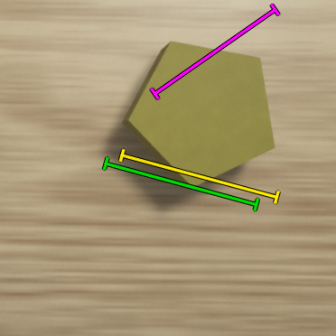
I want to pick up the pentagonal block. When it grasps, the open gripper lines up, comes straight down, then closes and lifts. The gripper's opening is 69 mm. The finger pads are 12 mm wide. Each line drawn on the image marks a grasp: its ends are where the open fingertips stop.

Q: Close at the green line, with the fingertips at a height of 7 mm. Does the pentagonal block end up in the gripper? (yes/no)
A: no
